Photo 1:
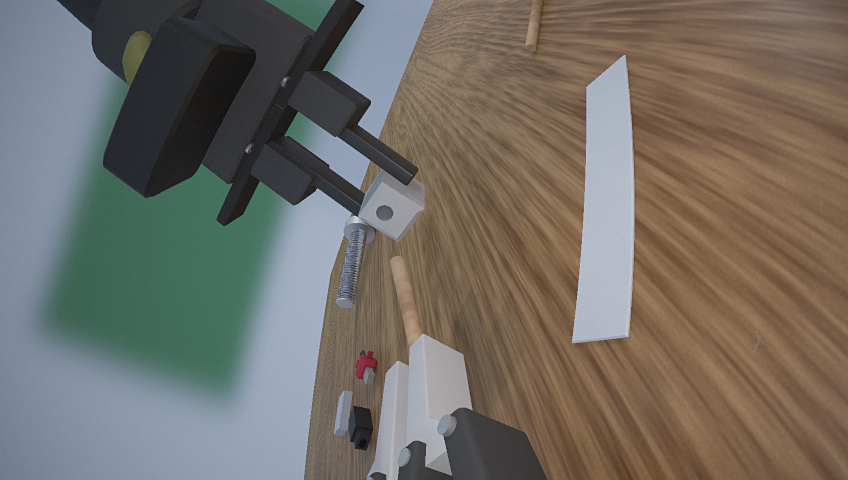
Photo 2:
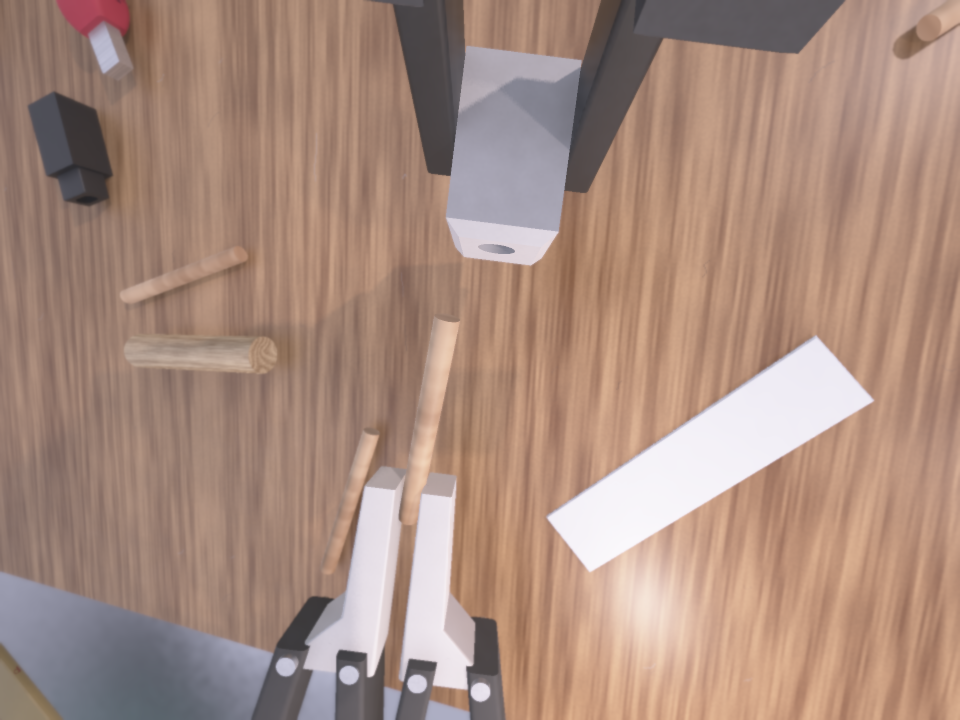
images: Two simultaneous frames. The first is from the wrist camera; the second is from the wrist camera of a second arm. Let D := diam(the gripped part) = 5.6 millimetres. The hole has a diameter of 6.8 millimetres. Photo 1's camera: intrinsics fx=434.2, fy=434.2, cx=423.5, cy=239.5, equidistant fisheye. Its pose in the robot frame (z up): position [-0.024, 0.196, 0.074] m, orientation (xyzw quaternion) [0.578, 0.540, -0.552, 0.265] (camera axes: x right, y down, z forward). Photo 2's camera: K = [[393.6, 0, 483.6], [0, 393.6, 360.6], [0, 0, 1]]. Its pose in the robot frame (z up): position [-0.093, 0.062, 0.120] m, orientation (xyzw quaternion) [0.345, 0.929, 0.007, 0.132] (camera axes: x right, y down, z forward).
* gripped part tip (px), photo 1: (397, 261)
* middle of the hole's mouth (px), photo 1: (384, 213)
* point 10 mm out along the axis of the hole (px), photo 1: (382, 224)
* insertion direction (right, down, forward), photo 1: [0.00, -0.46, 0.89]
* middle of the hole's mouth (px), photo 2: (496, 249)
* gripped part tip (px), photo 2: (447, 317)
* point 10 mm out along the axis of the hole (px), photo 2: (489, 304)
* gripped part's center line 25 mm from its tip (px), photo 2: (427, 417)
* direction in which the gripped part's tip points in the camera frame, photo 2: [0.22, -0.90, -0.37]
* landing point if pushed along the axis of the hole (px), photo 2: (454, 258)
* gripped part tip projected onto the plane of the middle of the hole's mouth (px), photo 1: (398, 245)
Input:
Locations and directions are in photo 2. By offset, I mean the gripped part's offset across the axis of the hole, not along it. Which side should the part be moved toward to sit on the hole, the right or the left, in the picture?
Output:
right
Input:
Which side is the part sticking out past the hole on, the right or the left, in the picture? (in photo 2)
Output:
left
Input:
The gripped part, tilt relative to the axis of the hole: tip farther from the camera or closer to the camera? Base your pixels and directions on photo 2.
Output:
closer
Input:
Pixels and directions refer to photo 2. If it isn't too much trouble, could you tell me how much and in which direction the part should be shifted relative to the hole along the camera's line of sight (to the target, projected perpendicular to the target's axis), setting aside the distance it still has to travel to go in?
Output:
12.9 mm toward the camera
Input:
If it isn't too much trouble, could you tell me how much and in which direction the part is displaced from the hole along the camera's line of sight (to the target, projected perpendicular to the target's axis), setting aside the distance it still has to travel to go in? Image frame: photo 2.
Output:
12.9 mm away from the camera
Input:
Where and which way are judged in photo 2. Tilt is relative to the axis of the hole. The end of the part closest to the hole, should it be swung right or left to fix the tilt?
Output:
It should be swung left.
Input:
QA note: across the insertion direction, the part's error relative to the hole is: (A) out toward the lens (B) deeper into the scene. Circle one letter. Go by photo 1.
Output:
B
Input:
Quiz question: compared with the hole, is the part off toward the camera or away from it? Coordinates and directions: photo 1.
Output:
Away from it
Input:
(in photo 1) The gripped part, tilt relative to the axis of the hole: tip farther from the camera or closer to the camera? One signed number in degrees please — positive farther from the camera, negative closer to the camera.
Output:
-14
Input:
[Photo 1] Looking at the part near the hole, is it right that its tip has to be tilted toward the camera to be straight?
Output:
No
